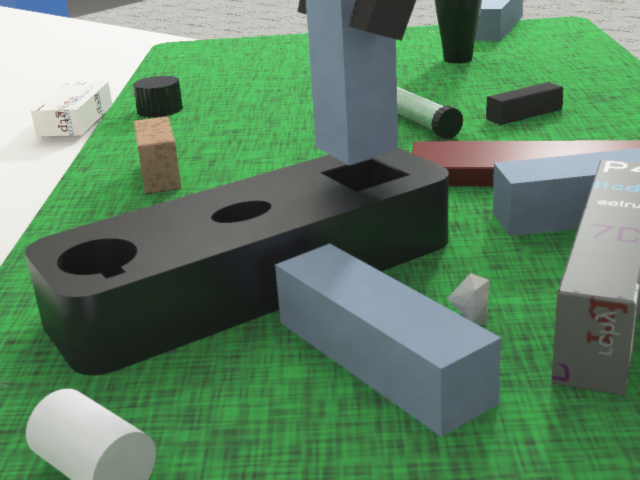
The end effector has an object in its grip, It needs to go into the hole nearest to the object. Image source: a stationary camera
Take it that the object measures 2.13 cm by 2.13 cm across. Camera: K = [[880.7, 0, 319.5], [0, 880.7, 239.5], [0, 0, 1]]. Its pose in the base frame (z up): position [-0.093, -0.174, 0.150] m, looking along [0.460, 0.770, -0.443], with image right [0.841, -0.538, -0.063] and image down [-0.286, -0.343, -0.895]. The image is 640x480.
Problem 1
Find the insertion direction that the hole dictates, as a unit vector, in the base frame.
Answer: [0.00, 0.00, -1.00]

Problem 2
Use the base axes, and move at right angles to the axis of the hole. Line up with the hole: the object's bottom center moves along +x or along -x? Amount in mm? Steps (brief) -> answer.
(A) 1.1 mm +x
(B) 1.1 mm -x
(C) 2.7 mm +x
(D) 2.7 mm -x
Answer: Move right ≈ 2.6 mm, along [0.83, -0.56, 0.00]
Move to the far side ≈ 0.9 mm, along [0.56, 0.83, 0.00]
x: 2.6 × 0.83 + 0.9 × 0.56 = 2.7 mm
Answer: C

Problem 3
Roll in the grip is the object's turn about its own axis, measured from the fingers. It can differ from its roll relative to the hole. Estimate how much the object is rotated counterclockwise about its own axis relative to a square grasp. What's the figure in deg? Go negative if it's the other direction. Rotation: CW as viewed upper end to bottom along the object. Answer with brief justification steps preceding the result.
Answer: Across its bottom, its midline runs from (331, 155) to (380, 140)
Square in the fingers, that would run from (331, 155) to (380, 140)
So it's rolled about 0°
Answer: 0

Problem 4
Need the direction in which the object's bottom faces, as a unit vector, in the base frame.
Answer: [0.02, 0.04, -1.00]

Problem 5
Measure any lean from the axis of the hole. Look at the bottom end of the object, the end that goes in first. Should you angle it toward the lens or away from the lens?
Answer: toward

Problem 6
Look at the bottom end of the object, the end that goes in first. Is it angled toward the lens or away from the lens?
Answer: away

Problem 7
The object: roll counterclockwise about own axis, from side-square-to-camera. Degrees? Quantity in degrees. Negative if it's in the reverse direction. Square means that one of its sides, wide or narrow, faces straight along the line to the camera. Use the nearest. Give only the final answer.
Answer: 34

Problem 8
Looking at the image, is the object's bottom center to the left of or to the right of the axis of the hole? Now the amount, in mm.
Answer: 2.6 mm left

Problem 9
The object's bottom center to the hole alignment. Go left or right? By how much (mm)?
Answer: 2.6 mm right
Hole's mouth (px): (364, 173)
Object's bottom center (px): (356, 148)
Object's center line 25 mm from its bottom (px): (353, 81)
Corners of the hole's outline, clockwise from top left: (321, 172), (371, 157), (408, 174), (356, 191)
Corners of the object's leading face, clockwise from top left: (315, 147), (363, 132), (398, 149), (348, 165)
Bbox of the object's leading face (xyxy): [315, 132, 398, 165]
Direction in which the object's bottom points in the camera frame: [0.06, 0.88, 0.48]
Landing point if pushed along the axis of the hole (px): (357, 174)
